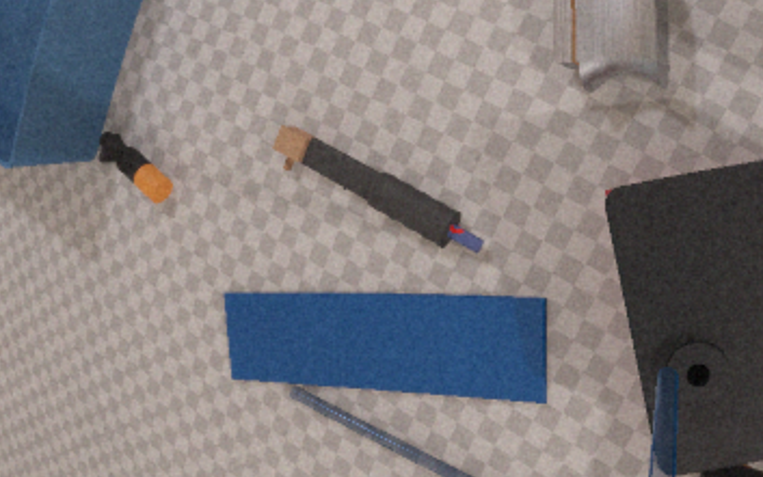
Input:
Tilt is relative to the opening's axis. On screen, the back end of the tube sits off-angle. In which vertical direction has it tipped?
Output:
Down
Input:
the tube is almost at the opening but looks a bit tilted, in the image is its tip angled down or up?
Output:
its tip is angled up.
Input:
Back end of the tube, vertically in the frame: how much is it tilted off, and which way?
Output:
9°, down
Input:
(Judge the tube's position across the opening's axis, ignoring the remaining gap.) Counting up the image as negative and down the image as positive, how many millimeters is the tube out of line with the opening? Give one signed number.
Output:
-1.3 mm
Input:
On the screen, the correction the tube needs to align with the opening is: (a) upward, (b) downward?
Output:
(b) downward
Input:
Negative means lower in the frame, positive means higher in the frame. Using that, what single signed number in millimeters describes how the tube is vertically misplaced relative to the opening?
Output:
+1.3 mm
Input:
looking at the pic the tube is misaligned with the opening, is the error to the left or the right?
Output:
to the left
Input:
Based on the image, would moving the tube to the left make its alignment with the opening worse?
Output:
Yes
